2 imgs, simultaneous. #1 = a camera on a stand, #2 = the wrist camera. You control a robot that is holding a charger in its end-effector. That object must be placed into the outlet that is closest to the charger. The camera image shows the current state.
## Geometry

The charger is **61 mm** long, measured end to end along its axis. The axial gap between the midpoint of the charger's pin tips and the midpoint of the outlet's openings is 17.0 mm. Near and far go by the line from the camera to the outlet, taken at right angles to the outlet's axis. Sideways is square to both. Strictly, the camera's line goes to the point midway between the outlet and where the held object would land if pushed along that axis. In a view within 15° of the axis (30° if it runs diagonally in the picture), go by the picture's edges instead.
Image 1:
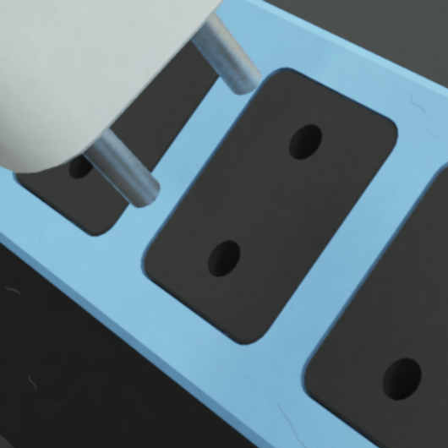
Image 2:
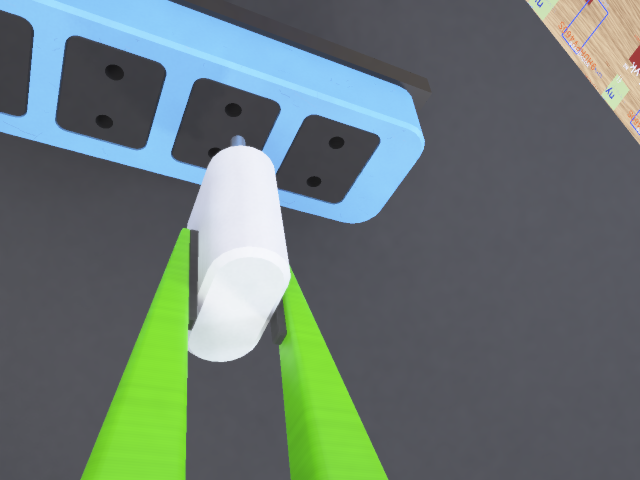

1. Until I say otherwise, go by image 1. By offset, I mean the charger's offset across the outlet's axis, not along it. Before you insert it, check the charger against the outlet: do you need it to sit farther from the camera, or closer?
Farther
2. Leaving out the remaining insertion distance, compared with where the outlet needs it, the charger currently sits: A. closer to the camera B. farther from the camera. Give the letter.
A
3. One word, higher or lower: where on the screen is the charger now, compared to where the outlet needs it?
higher
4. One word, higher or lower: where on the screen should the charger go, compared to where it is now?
lower
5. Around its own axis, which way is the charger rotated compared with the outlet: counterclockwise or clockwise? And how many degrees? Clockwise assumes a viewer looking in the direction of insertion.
0°
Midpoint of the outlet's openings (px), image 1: (264, 200)
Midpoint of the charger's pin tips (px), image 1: (198, 139)
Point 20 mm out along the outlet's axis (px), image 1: (172, 128)
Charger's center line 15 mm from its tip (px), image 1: (133, 64)
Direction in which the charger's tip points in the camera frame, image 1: [0.41, 0.53, 0.74]
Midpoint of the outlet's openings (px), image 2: (224, 132)
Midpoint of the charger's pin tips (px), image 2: (228, 166)
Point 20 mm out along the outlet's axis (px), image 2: (221, 173)
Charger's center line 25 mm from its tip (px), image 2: (230, 216)
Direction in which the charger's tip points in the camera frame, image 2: [-0.14, -0.65, 0.74]
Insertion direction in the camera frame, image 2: [-0.07, -0.75, 0.65]
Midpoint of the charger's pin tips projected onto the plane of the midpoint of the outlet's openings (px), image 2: (229, 132)
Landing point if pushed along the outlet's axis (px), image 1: (275, 199)
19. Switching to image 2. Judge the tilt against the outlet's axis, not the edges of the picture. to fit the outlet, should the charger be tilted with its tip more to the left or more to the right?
right
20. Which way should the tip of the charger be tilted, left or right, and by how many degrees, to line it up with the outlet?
Right, 3 degrees
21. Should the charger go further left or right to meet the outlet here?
left
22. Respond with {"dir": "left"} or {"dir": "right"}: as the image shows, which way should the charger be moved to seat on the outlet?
{"dir": "left"}
